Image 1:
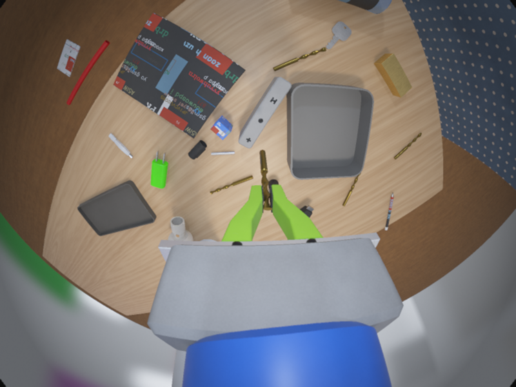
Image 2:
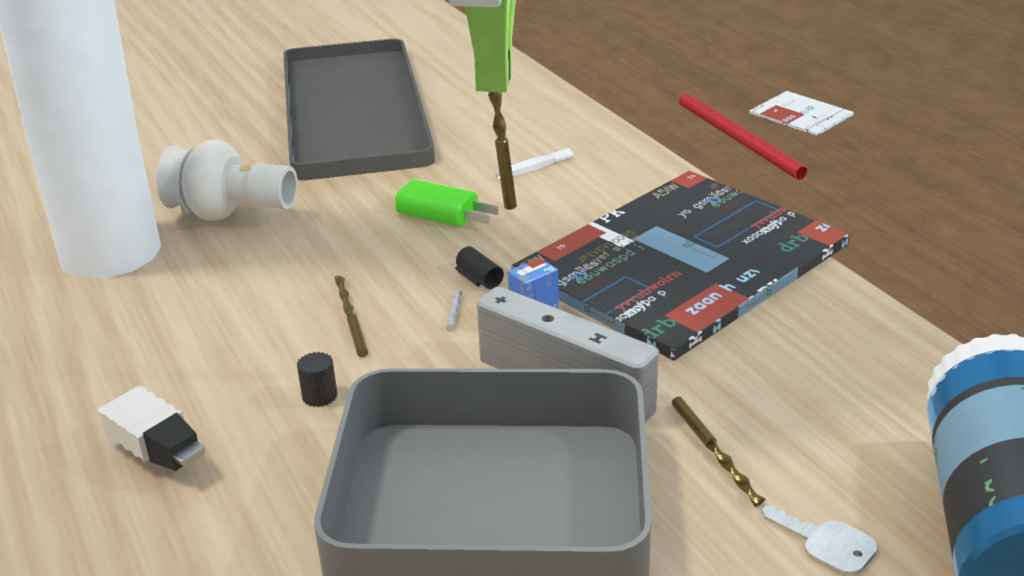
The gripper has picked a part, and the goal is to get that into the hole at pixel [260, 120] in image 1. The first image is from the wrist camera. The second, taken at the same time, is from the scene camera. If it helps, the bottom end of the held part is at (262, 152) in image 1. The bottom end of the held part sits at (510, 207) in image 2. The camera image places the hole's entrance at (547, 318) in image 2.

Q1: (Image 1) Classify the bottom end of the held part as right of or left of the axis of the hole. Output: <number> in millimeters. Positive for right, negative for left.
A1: -3.1
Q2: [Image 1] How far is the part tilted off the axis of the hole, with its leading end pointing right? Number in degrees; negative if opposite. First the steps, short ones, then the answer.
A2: Leading end at (262, 152)
50 mm back along its center line: (265, 182)
If it were straight, that would be at (265, 177)
The difference has a component of 0.9 px left
At about 1.28 px/mm, that's 0.9 / 1.28 = 0.7 mm
Its tail end leans asin(0.7 / 50) = 1° that way, so its leading end points right
Answer: +1
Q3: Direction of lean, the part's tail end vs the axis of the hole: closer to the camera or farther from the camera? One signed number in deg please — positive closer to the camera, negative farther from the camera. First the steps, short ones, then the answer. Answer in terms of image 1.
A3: If it were straight, the part would be seen about 23° from end-on
It's seen about 28° from end-on
Its tail end leans 28 - 23 = 5° farther from the camera, so its leading end points closer to the camera
Answer: -5
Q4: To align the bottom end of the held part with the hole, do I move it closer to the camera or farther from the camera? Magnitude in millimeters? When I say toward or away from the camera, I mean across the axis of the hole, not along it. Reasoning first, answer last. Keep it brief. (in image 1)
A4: Image 1: leading end at (262, 152), hole at (260, 120)
Image 2: leading end at (510, 207), hole at (547, 318)
Let g be the gap along the axis, d the offset away from image 1's camera, and s the offset to the right in image 1
s ≈ -3.1 mm
In image 1 it looks 31.3 mm out along the axis: 0.24 g + 0.97 d + 0.02 s = 31.3
In image 2 it looks 53.6 mm out along the axis: 0.83 g - 0.02 d - 0.56 s = 53.6
Solving: g = 62.9 mm, d = 16.8 mm
Answer: Closer, 16.8 mm
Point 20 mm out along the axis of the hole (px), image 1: (261, 124)
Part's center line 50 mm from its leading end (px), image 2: (497, 111)
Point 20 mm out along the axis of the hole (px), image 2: (547, 285)
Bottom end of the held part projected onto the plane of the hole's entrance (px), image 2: (514, 316)
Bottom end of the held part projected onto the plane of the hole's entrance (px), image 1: (260, 133)
